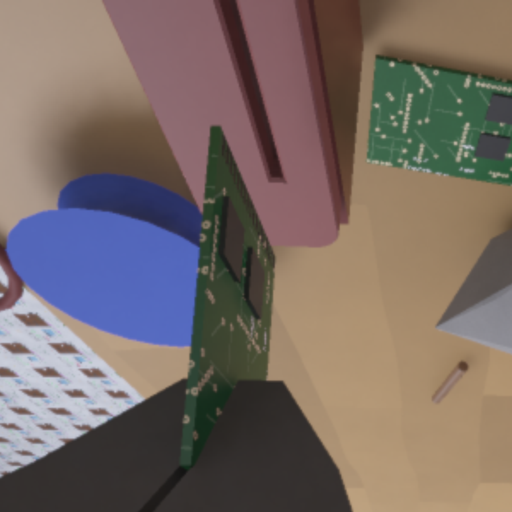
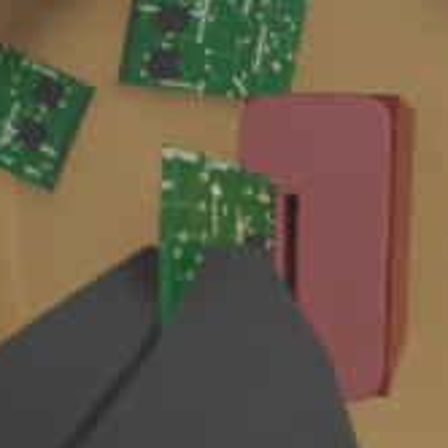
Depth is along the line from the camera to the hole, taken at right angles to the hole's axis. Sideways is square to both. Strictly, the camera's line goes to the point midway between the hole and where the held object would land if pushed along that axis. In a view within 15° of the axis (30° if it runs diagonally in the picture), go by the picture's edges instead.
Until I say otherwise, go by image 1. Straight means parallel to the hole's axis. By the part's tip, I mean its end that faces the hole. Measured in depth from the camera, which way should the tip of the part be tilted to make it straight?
Away from the camera

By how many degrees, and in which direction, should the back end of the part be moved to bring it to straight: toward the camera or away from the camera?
6.0°, toward the camera

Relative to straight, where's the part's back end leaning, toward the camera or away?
It's leaning away from the camera.

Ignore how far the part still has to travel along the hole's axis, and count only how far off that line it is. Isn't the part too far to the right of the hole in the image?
Yes

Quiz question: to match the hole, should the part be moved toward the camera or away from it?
Toward it

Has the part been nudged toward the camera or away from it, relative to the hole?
Away from it

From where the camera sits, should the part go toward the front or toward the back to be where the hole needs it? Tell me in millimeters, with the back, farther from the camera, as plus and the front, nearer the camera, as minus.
-4.6 mm

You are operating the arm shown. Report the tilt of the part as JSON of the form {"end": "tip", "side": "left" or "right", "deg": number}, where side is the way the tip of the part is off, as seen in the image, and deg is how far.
{"end": "tip", "side": "left", "deg": 2.9}

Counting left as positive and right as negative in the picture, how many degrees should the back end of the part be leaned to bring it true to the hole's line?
2.9°
